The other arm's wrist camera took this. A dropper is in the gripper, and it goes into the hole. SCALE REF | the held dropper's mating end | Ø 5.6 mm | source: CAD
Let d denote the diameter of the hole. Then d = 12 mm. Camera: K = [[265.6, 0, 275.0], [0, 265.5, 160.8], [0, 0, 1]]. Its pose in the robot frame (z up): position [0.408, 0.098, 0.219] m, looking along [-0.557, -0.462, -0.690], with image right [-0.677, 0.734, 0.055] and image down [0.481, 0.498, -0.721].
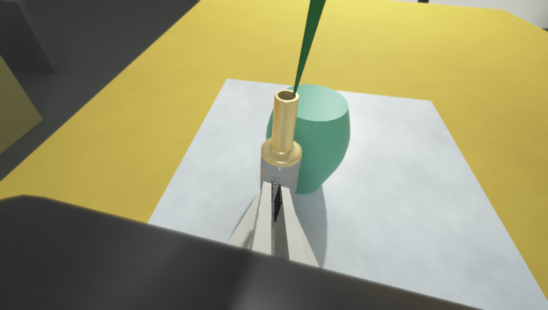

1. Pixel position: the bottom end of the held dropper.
(293, 95)
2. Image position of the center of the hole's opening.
(286, 95)
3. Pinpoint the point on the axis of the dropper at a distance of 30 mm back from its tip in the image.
(312, 20)
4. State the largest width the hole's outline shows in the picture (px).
19 px
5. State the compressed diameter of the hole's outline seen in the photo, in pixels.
9 px
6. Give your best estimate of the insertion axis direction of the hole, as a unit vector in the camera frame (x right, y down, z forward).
[-0.05, 0.72, 0.69]
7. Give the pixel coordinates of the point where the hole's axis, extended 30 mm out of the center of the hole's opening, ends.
(291, 48)
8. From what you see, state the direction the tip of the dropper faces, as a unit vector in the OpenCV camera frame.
[-0.17, 0.69, 0.70]
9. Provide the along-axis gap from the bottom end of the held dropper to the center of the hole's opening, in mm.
29.4 mm
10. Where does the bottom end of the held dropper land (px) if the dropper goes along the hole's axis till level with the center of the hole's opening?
(287, 147)
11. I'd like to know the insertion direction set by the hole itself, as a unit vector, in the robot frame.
[0.00, 0.00, -1.00]
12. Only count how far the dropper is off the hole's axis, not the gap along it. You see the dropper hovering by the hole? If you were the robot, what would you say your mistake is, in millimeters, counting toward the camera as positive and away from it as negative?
+51.1 mm
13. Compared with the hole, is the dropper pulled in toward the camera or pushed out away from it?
Pulled in
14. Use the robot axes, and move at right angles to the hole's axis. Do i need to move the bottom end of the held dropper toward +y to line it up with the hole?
no
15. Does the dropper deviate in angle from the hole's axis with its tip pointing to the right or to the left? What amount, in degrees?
left, 7°
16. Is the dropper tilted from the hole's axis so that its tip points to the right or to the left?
left
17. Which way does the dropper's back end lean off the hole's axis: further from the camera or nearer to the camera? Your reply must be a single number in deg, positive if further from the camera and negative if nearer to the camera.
-1
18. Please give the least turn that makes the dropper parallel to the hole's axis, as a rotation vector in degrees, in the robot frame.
[6, 3, 0]
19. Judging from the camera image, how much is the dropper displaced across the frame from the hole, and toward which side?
3.6 mm toward the right
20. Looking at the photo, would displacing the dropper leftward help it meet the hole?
Yes
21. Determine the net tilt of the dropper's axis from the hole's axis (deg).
7°
